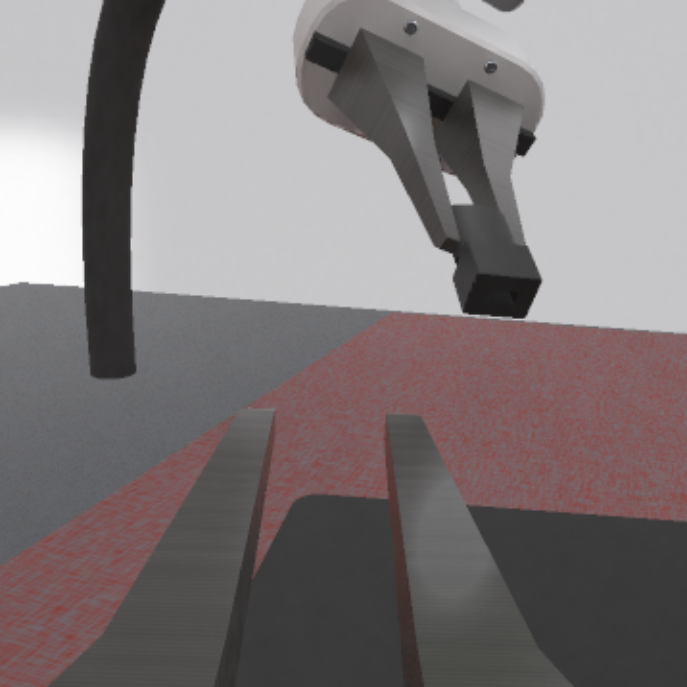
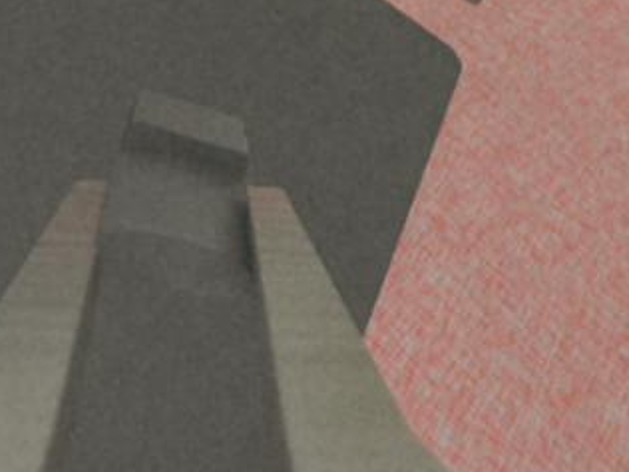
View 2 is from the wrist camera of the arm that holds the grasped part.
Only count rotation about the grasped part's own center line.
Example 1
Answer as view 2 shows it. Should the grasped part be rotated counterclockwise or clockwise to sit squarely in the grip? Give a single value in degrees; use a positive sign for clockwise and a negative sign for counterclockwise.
-16
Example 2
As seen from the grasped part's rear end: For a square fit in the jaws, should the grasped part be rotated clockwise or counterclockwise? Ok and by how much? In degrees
16° counterclockwise
